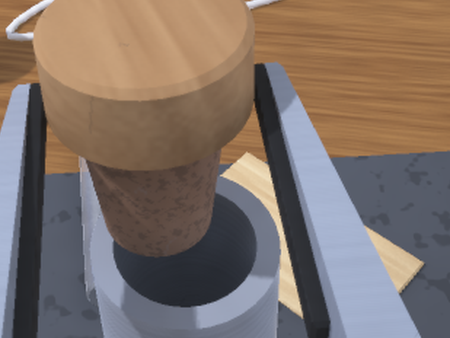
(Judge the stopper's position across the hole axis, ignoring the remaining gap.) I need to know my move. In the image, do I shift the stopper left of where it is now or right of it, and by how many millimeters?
Right of it, 3.6 mm
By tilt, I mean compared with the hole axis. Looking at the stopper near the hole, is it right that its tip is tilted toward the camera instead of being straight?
Yes
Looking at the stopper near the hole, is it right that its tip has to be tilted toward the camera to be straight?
No
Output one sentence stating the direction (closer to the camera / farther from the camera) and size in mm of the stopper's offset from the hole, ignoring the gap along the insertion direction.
The stopper is 5.3 mm farther from the camera.
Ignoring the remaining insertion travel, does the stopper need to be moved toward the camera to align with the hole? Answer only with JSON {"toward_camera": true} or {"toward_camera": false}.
{"toward_camera": true}
